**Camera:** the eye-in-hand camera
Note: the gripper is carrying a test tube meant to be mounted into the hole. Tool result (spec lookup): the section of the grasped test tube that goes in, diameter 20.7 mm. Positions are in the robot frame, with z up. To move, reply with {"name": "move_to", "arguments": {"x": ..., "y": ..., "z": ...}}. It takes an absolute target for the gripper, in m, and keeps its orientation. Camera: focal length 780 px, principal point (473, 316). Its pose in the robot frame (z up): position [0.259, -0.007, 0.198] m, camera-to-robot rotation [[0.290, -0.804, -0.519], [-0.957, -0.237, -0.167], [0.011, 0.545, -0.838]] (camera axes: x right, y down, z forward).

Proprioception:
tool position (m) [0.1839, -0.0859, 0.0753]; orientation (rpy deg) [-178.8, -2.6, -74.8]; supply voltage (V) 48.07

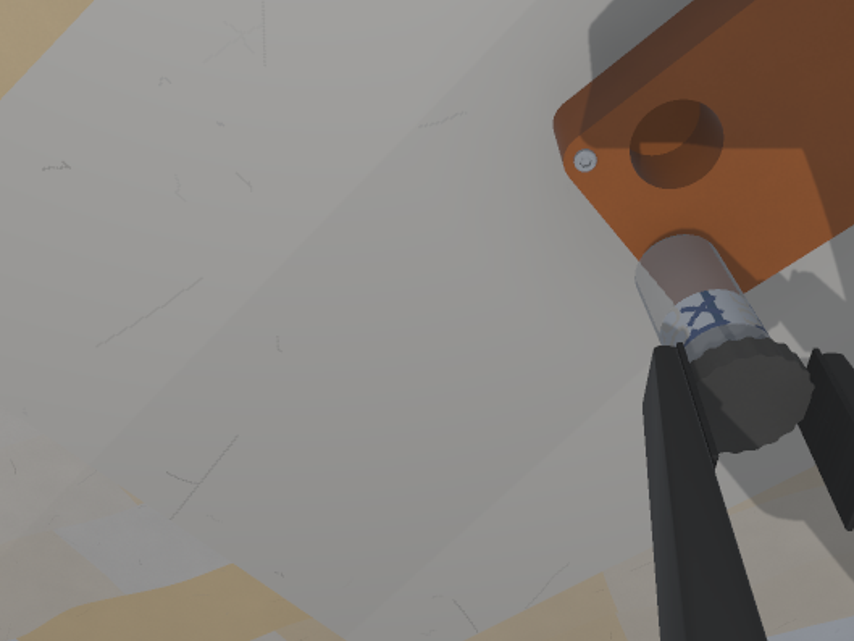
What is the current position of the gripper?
[0.1839, -0.0859, 0.0753]
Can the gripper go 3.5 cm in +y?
{"name": "move_to", "arguments": {"x": 0.1839, "y": -0.0509, "z": 0.0753}}
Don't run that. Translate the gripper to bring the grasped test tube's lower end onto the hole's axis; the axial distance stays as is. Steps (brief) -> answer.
Now at [0.1839, -0.0859, 0.0753]
Move by [0.0266, 0.0102, 0.0000]
x: 0.1839 + 0.0266 = 0.2105
y: -0.0859 + 0.0102 = -0.0757
z: 0.0753 + 0.0000 = 0.0753
=> {"name": "move_to", "arguments": {"x": 0.2105, "y": -0.0757, "z": 0.0753}}
